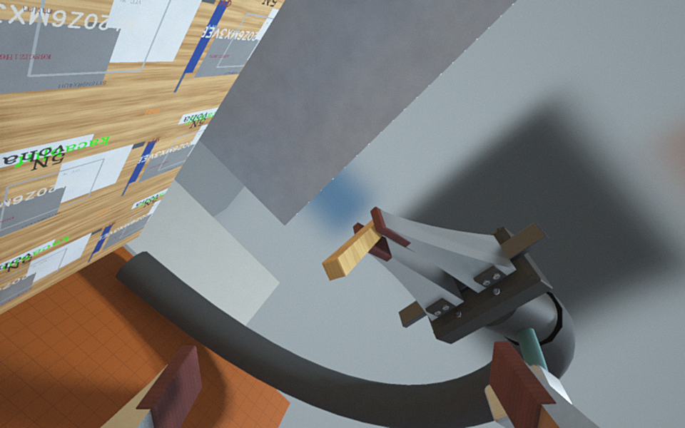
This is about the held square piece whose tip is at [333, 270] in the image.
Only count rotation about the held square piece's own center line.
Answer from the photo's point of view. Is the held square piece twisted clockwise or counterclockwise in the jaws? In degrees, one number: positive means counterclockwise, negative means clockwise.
-20
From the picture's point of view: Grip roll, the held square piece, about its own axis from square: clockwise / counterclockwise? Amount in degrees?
Clockwise, 20 degrees
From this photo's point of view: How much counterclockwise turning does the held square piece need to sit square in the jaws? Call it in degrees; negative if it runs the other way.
20
